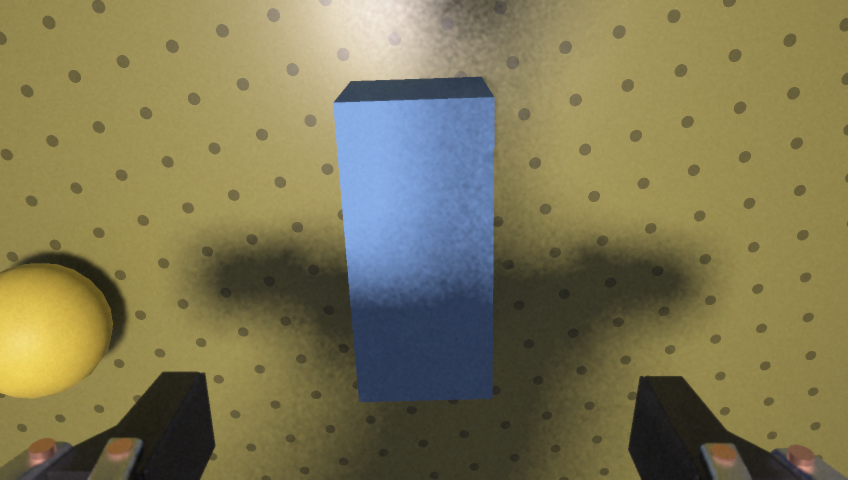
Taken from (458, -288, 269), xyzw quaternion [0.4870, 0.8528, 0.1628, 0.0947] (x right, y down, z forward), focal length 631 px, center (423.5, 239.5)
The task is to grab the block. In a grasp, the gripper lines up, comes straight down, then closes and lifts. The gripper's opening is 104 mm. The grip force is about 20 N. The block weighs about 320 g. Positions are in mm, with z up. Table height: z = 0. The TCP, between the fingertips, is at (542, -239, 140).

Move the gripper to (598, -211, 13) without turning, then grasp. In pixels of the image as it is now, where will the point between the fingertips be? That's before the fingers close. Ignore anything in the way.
(415, 353)

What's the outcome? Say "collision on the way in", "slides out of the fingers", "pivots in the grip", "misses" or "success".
success

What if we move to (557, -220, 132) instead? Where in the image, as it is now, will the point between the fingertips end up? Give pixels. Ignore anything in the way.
(457, 462)

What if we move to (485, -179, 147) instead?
(780, 363)

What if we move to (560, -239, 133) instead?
(388, 442)

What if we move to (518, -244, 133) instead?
(455, 316)

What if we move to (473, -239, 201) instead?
(709, 319)

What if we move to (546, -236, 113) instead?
(425, 370)
